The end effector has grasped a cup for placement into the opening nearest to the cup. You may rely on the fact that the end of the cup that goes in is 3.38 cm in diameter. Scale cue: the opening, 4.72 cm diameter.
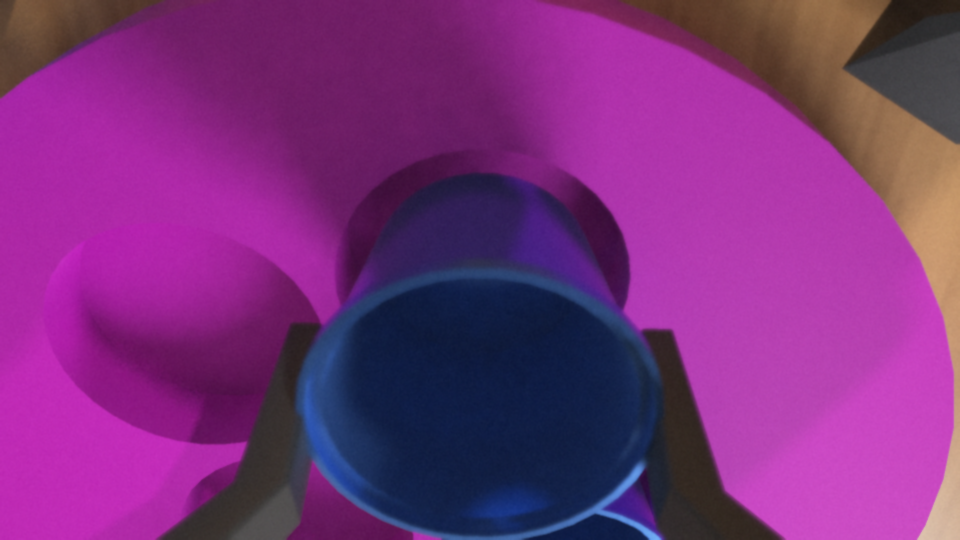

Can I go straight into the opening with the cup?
Yes. It's lined up and straight, so guide it straight in.
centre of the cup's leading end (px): (482, 270)
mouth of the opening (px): (482, 285)
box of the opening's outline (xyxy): [334, 150, 630, 395]
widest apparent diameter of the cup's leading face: 215 px
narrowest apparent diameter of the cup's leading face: 180 px
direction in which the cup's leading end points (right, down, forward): [0.01, -0.54, 0.84]
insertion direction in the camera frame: [0.01, -0.54, 0.84]
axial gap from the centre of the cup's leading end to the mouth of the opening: 0.8 mm
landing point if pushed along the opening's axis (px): (482, 267)
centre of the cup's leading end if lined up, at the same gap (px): (482, 288)
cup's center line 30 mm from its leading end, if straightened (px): (480, 400)
